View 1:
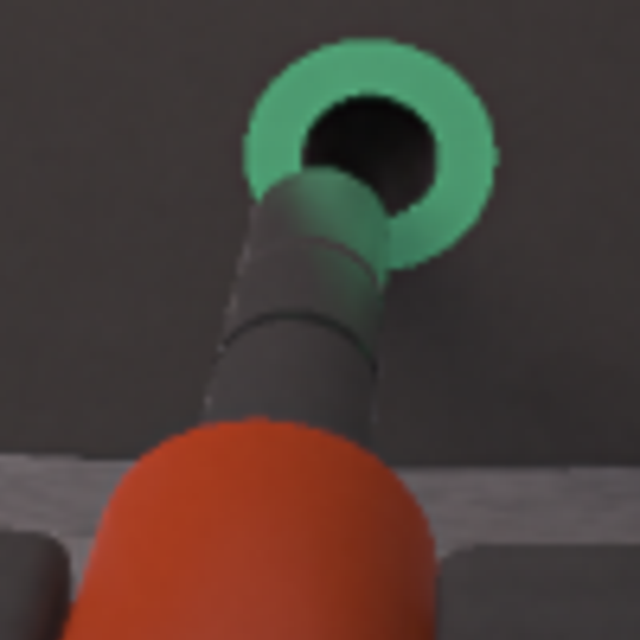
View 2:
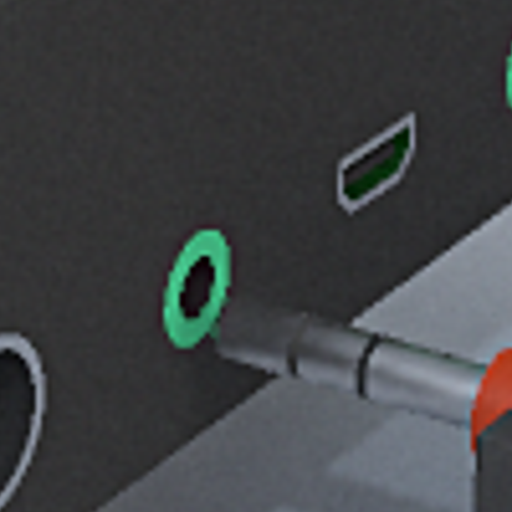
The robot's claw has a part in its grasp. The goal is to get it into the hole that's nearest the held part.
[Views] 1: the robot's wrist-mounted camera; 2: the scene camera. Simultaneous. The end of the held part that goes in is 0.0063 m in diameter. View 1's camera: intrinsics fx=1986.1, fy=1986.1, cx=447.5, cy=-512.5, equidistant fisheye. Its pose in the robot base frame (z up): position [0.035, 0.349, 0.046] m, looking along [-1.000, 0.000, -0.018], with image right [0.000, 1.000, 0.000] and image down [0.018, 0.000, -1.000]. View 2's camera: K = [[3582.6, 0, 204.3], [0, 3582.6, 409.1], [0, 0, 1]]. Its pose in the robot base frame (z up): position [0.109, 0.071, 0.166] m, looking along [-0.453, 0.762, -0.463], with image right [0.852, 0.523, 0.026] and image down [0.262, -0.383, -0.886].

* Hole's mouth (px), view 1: [370, 157]
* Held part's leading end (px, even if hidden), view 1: [320, 224]
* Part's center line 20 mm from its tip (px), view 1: [288, 424]
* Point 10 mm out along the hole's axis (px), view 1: [361, 236]
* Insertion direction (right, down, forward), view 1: [0.00, -0.02, 1.00]
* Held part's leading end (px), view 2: [224, 323]
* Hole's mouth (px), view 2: [197, 288]
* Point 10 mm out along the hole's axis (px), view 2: [284, 313]
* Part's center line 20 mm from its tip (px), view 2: [403, 375]
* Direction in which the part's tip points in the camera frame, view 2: [-0.85, -0.26, 0.45]
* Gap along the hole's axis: 4.6 mm
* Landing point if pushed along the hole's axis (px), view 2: [185, 311]
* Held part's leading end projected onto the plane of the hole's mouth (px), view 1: [326, 189]

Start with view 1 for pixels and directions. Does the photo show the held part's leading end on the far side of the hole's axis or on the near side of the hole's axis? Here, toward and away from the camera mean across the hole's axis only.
Far side

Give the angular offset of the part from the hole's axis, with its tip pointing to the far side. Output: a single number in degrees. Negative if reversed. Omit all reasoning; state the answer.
0

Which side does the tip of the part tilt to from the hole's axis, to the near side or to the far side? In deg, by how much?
0°

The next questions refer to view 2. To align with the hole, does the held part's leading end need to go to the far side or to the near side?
Far side
